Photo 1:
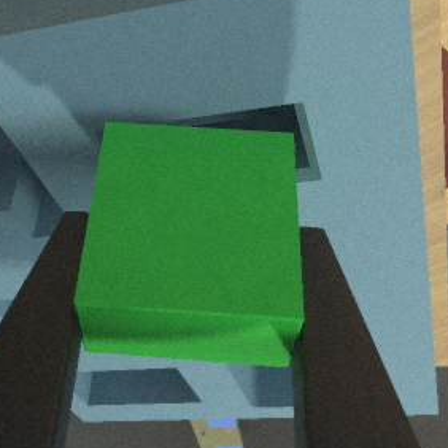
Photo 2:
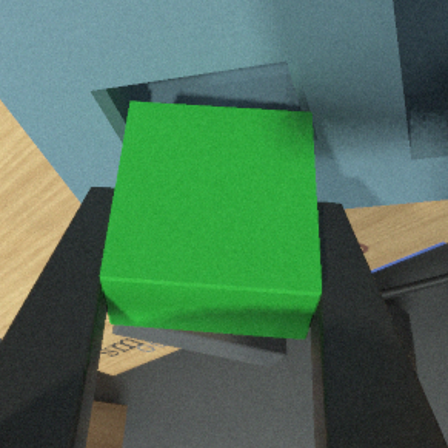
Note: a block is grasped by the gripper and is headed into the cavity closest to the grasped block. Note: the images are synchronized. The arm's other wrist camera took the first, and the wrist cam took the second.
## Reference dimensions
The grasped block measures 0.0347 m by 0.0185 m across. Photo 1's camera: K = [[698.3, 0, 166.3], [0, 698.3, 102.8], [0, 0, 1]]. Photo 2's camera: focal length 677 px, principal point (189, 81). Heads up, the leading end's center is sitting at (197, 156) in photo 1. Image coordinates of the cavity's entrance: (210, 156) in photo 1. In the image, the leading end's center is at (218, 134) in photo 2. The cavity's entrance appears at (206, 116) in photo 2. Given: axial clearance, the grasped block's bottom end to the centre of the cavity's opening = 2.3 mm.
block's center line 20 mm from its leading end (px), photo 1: (191, 246)
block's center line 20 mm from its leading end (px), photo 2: (213, 222)
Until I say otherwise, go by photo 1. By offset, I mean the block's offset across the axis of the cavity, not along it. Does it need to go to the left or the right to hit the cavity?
right
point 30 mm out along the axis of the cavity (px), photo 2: (196, 253)
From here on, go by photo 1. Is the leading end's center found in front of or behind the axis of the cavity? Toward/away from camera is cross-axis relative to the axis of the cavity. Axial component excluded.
in front
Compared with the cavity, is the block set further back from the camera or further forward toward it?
Further forward
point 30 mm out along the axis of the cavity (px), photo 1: (204, 296)
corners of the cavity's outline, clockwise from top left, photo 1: (107, 136), (293, 110), (310, 175), (140, 194)
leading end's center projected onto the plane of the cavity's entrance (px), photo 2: (219, 125)
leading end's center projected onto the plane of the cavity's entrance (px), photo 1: (197, 146)
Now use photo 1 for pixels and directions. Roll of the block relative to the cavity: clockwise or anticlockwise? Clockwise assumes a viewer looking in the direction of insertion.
clockwise
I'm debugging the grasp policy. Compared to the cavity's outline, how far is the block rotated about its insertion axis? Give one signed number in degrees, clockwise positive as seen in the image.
17°
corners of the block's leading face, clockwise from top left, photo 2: (132, 101), (309, 111), (297, 165), (137, 154)
